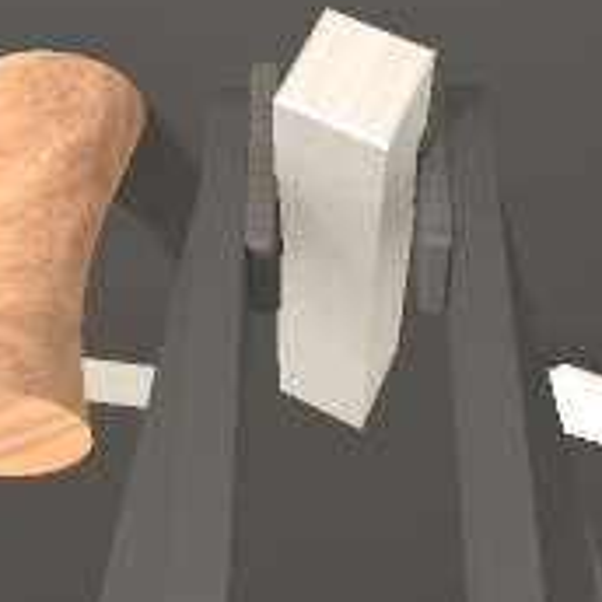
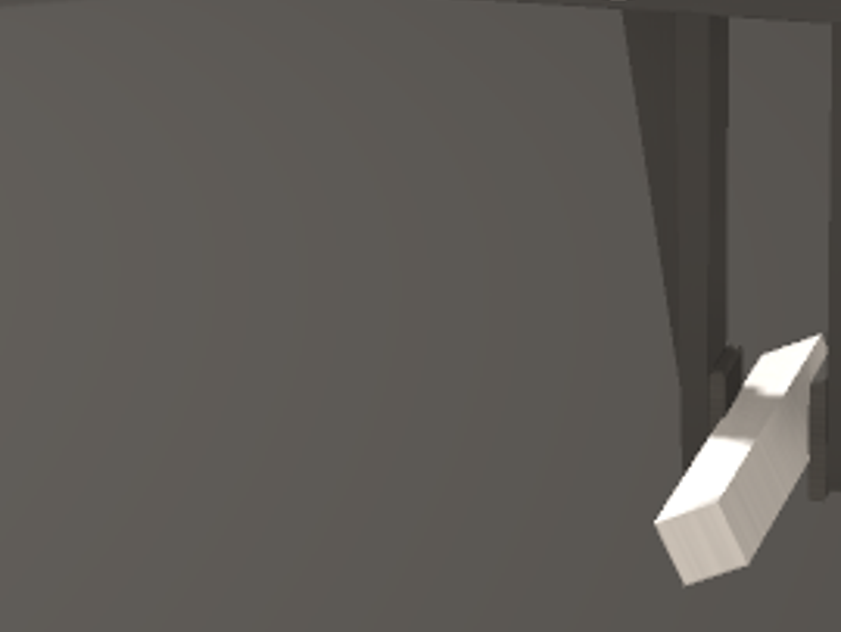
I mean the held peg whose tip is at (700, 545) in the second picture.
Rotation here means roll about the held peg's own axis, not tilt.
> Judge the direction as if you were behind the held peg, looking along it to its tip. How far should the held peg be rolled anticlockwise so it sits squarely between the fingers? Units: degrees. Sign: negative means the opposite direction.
25

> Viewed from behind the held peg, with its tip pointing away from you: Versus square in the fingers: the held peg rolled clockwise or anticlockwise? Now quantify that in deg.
25 degrees clockwise

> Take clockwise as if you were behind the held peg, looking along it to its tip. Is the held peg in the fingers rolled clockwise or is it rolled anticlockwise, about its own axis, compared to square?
Clockwise
